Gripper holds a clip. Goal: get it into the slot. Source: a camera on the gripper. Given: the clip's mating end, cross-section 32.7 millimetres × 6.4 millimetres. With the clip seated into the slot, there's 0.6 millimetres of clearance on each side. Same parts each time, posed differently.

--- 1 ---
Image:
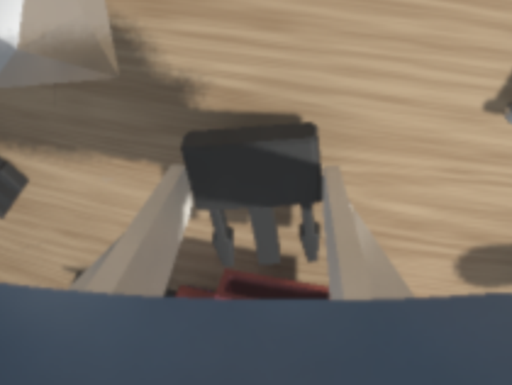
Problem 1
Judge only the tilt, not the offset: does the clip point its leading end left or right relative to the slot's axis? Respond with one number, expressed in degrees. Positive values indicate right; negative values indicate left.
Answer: 5
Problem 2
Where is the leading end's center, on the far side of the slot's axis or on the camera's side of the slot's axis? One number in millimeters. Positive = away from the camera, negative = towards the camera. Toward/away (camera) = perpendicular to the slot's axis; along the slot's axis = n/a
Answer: 5
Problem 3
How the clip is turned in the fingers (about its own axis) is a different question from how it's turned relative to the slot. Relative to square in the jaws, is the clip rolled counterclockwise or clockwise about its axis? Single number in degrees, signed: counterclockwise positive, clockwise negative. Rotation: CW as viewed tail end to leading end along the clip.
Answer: 0
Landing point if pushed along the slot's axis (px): (271, 279)

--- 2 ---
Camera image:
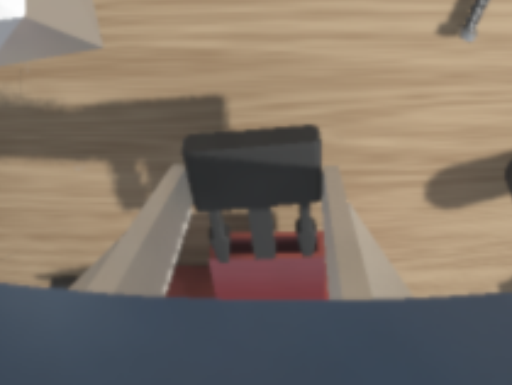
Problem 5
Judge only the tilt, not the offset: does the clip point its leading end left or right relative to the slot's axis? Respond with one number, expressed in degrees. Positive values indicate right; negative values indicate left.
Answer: 2
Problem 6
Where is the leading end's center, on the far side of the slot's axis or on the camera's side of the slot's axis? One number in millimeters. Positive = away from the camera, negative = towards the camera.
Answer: -8
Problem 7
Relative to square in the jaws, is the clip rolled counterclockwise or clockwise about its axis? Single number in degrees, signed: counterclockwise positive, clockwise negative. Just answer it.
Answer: 4
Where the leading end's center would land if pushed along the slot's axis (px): (266, 264)

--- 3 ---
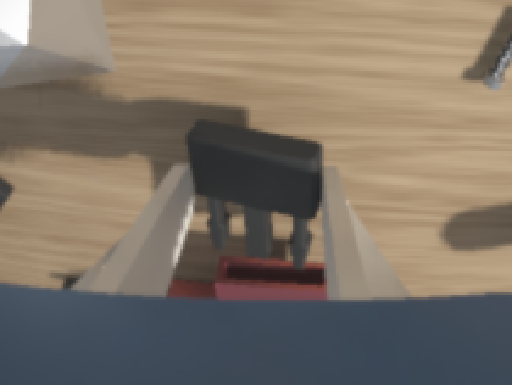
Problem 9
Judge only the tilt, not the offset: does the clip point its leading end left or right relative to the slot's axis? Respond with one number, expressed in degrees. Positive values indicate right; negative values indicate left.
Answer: 0
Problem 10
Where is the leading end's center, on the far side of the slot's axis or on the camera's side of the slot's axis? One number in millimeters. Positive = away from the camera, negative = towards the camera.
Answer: 1
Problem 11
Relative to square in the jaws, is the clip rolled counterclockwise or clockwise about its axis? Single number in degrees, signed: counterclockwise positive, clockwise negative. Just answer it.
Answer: -17
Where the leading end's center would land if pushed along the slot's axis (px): (261, 272)

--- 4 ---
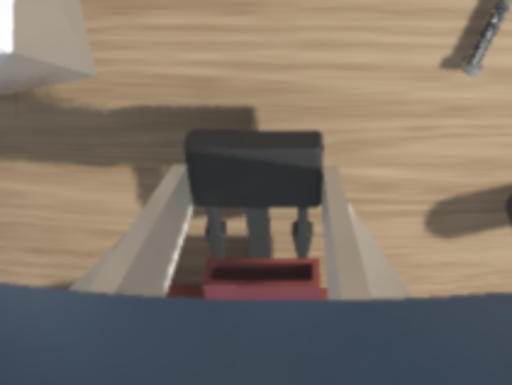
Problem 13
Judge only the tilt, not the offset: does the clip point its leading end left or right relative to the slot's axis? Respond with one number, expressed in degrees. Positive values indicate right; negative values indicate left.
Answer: 0
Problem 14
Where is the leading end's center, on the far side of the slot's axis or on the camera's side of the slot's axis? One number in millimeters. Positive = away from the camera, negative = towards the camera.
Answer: 0
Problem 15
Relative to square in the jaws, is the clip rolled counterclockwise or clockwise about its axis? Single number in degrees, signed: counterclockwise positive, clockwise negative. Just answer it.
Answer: 0
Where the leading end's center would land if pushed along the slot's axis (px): (261, 271)

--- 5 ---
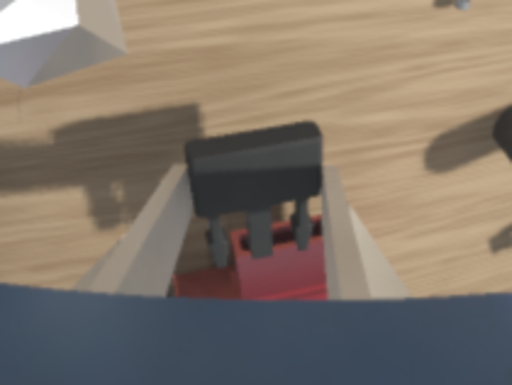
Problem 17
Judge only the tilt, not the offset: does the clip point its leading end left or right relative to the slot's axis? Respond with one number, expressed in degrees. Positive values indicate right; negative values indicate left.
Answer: -1
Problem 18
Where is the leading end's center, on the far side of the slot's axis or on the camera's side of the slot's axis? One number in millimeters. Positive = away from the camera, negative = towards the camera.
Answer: -11
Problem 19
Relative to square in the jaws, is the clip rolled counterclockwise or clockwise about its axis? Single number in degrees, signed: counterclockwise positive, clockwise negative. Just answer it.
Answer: 15
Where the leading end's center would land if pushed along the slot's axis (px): (261, 260)

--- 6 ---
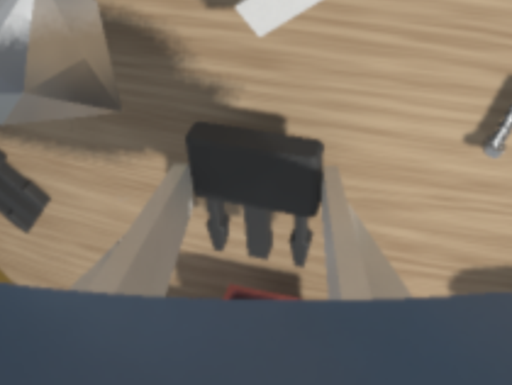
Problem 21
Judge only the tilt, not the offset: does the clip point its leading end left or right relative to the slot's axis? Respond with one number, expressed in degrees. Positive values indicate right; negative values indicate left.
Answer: -2
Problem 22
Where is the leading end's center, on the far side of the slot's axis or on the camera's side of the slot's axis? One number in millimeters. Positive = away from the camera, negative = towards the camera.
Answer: 5
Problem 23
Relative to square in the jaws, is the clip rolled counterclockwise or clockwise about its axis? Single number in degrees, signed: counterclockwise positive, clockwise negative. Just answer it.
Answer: -13
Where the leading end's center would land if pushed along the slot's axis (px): (266, 297)

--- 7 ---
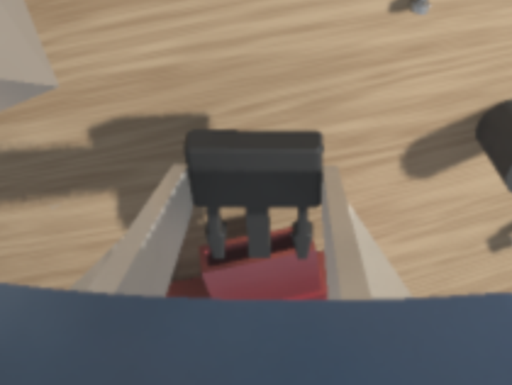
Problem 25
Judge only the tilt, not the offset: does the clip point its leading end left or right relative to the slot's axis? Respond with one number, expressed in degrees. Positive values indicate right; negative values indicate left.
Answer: -6
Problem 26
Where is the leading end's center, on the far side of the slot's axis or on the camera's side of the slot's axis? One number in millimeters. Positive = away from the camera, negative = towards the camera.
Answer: -6
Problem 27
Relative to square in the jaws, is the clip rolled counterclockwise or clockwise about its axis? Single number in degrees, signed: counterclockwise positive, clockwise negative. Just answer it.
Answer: 0
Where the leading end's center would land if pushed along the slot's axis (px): (263, 262)

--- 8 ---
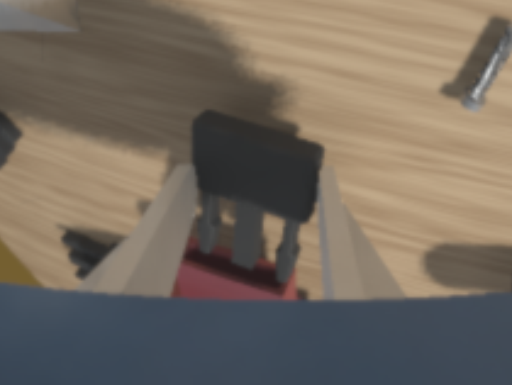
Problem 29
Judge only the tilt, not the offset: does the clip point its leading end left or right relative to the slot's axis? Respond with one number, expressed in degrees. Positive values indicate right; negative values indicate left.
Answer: -8
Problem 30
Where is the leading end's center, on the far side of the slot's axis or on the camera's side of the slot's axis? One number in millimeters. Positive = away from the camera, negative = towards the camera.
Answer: -2
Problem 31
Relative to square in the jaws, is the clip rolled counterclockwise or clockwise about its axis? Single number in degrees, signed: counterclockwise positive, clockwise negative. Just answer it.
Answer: -22
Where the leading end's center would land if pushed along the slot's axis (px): (246, 270)
